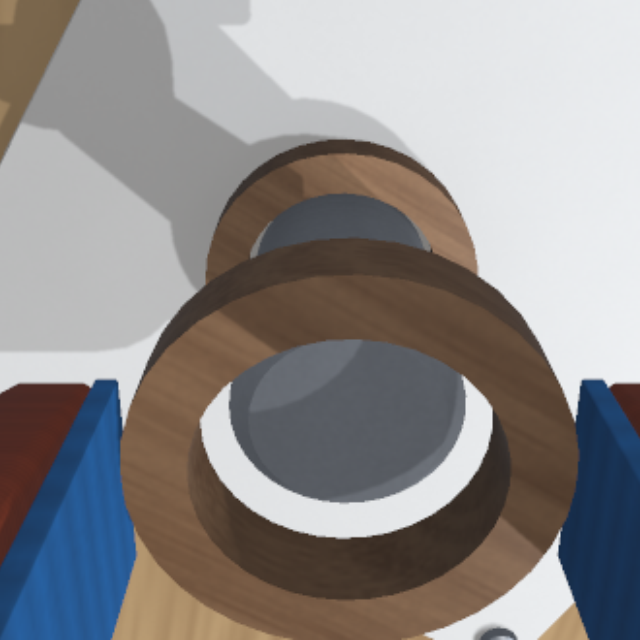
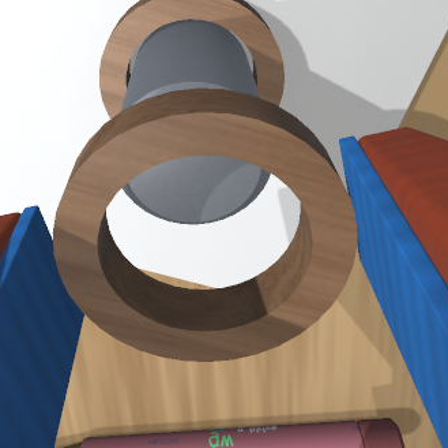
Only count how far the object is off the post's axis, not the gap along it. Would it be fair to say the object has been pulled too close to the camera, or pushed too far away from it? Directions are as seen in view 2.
pushed
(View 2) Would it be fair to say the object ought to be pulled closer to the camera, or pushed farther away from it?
pulled
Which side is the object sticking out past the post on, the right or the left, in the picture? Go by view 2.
right
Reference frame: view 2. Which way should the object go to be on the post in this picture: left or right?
left
